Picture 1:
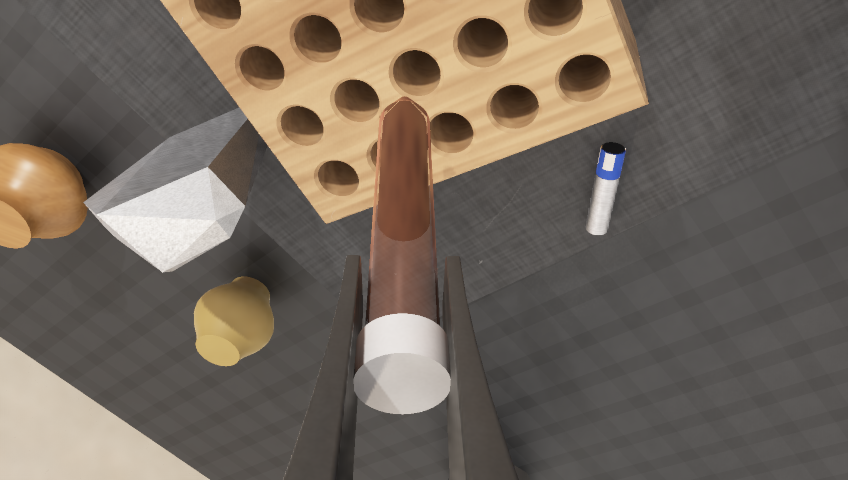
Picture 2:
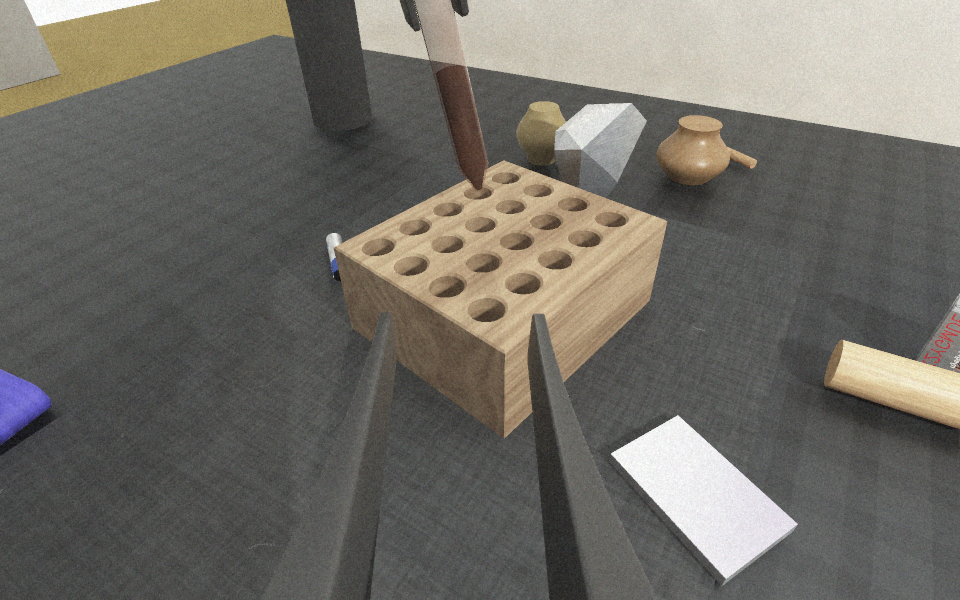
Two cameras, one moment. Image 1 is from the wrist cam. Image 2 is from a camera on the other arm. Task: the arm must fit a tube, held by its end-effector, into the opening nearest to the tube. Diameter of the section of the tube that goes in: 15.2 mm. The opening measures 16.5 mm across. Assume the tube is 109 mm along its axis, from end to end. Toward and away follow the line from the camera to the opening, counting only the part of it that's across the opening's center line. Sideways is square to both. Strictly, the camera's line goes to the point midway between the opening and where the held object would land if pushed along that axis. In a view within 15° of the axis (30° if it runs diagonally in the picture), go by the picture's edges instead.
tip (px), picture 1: (404, 101)
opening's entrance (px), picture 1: (416, 75)
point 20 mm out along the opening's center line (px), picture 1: (404, 101)
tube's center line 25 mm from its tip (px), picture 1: (404, 143)
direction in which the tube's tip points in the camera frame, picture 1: [-0.02, -0.64, 0.77]
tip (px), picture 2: (479, 189)
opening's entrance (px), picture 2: (480, 223)
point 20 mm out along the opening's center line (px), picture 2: (479, 189)
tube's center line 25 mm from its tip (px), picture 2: (468, 144)
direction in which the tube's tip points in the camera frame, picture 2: [0.21, 0.73, 0.65]
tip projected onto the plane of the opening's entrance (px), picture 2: (480, 223)
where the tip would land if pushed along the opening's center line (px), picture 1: (416, 75)
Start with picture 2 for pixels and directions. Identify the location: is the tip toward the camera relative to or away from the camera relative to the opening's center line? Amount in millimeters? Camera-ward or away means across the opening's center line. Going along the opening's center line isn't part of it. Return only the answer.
away, 0.1 mm
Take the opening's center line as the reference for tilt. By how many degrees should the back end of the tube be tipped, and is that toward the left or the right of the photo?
11°, toward the right.
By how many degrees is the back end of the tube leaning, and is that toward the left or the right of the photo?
11°, toward the left.
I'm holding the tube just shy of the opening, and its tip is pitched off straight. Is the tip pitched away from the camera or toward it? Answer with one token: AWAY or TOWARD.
AWAY
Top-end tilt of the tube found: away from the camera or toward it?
The top end is tilted 2° toward the camera.
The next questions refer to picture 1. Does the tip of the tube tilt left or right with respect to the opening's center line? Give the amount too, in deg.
left, 11°
